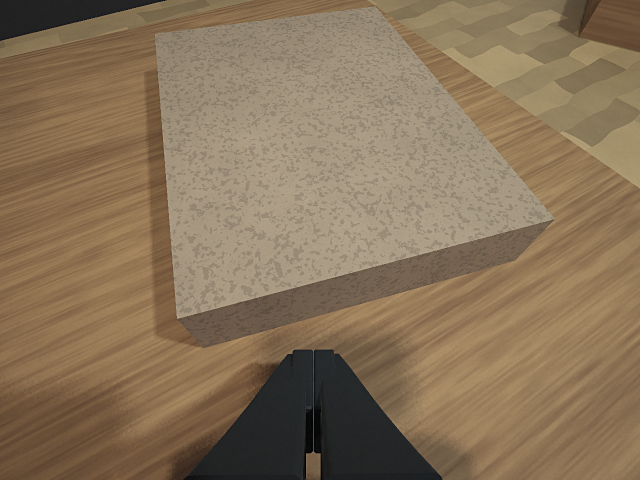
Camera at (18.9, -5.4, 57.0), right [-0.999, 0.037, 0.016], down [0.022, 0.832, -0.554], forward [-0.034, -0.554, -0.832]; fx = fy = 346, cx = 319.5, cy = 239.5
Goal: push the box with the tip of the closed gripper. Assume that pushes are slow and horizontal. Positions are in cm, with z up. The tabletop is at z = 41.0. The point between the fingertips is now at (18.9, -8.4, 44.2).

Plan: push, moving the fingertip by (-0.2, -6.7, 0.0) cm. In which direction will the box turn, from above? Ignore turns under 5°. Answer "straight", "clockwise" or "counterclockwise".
straight
